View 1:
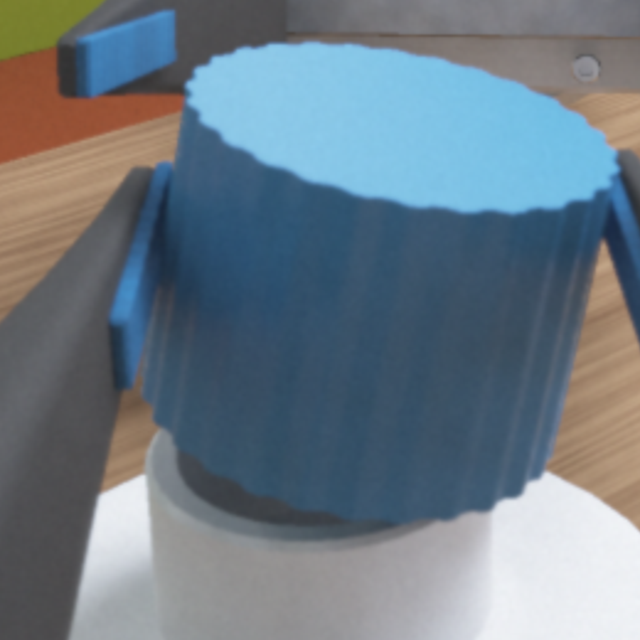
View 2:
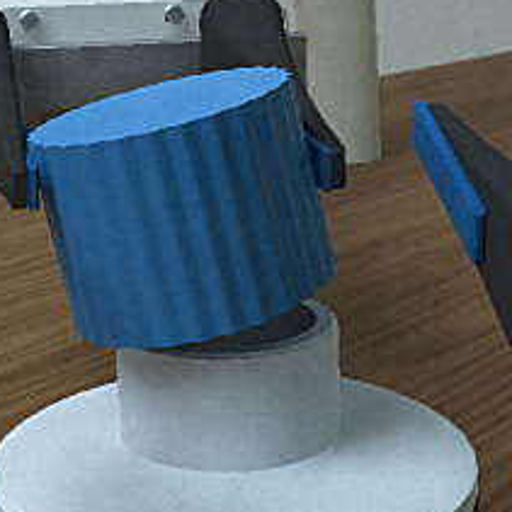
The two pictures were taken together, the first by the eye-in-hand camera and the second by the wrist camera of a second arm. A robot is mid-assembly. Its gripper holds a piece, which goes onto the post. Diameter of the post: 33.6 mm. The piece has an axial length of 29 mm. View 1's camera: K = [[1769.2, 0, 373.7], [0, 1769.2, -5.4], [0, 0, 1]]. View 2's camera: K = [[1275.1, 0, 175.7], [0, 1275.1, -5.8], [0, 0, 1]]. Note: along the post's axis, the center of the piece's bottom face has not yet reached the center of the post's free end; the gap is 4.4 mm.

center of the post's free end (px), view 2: (226, 318)
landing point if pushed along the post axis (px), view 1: (350, 442)
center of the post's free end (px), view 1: (317, 444)

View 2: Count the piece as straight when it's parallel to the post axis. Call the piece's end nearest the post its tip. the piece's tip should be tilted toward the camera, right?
yes

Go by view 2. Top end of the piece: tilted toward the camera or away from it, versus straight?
Toward
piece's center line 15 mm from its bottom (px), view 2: (181, 197)
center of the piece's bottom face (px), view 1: (348, 401)

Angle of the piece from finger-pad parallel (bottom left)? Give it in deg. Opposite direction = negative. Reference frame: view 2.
-12.1
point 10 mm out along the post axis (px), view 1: (313, 352)

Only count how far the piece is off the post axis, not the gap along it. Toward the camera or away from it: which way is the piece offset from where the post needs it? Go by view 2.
Toward

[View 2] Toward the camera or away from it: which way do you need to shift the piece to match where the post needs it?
Away

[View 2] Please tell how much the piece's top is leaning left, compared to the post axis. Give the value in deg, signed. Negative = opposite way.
11.9

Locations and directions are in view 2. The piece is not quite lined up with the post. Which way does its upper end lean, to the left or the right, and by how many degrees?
To the left, 11.9°
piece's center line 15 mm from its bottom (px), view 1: (375, 261)
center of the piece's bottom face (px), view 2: (205, 291)
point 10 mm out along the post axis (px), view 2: (224, 252)
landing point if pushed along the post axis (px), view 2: (206, 320)

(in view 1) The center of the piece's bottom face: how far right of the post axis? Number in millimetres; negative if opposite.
3.1

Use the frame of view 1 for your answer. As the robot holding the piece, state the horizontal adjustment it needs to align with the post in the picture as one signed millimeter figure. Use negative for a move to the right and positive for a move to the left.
+3.1 mm
